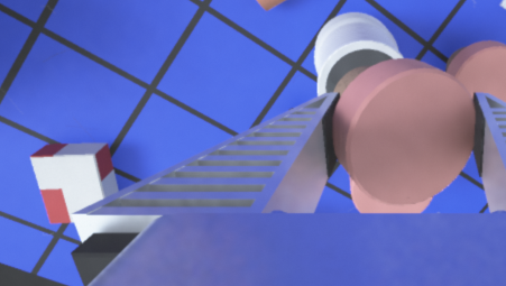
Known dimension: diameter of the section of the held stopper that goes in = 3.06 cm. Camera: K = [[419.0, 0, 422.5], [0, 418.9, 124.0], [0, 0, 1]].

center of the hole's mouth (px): (367, 89)
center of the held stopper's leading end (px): (365, 99)
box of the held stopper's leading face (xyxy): [332, 66, 397, 132]
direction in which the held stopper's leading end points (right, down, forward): [-0.47, -0.33, 0.82]
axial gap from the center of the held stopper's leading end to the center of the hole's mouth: 7.0 mm
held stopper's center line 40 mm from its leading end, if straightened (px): (378, 144)
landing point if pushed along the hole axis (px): (364, 94)
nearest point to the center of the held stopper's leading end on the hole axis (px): (368, 94)

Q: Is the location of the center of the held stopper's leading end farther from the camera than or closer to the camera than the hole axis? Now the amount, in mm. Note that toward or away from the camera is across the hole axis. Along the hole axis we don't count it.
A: farther, 1.6 mm

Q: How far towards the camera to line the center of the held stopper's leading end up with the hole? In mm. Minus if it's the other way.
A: 1.6

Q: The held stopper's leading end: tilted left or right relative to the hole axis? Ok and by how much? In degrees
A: left, 15.2°
